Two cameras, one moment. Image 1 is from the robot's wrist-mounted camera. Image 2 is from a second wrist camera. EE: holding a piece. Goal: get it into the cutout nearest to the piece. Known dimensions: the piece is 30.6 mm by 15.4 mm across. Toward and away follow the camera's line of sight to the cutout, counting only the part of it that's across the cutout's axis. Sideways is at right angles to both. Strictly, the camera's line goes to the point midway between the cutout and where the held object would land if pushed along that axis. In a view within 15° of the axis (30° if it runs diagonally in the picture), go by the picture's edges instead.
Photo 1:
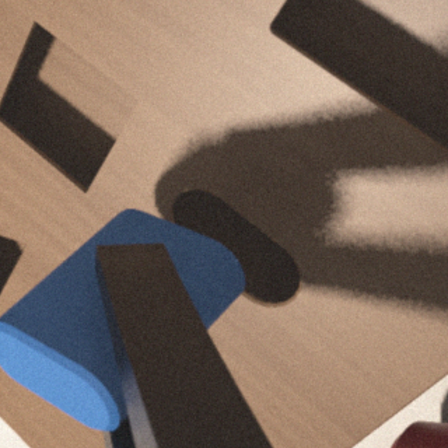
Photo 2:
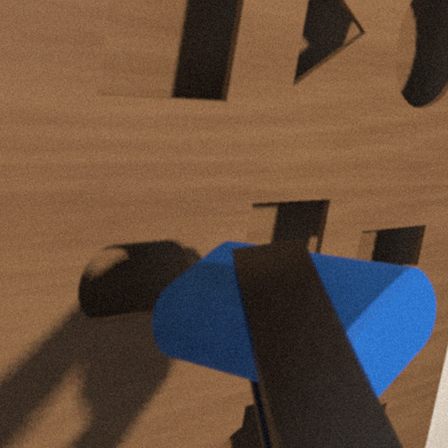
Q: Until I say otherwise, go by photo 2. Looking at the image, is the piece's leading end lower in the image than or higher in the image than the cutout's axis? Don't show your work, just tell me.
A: Higher

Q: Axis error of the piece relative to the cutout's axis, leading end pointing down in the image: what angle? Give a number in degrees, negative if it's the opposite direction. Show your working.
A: Leading end at [199, 297]
30 mm back along its center line: [329, 324]
If it were straight, that would be at [325, 353]
The difference has a component of 27.5 px up in the image
At about 5.71 px/mm, that's 27.5 / 5.71 = 4.8 mm
Its tail end leans asin(4.8 / 30) = 9° that way, so its leading end points down in the image
=> 9

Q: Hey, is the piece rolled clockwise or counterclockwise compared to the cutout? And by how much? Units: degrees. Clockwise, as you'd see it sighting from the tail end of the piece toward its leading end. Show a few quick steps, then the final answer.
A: Across its leading end, its midline runs from [191, 269] to [208, 324]
Matched to the cutout, that would run from [200, 264] to [198, 329]
So it's rolled about 25° counterclockwise
=> Counterclockwise, 25°

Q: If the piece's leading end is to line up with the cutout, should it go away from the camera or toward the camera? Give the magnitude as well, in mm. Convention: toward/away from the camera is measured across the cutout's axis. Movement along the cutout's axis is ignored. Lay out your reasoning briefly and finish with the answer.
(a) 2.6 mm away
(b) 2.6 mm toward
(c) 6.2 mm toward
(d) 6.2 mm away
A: Photo 2: leading end at [199, 297], cutout at [137, 280]
Photo 1: leading end at [179, 250], cutout at [231, 247]
Let g be the gap along the axis, d the offset away from photo 2's camera, and s the offset downward in photo 2
s ≈ -2.2 mm
In photo 2 it looks 12.7 mm out along the axis: 0.75 g + 0.66 d + 0.01 s = 12.7
In photo 1 it looks -6.6 mm across the axis (down is positive): -0.96 d + 0.28 s = -6.6
Solving: g = 11.5 mm, d = 6.2 mm
=> c

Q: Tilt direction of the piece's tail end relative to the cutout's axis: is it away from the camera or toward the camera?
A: Toward

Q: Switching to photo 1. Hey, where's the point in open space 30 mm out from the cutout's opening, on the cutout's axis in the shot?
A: [157, 318]

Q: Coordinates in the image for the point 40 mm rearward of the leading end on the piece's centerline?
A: [54, 370]

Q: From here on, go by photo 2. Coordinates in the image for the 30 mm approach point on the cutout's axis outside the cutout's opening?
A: [251, 333]

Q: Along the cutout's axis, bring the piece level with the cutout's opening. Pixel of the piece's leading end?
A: [159, 279]

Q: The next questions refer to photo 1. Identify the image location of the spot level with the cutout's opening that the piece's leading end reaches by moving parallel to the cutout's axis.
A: [206, 226]

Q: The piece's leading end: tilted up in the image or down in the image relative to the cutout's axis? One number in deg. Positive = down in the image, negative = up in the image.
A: -1

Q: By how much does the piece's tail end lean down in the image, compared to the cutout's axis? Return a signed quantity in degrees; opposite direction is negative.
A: 1
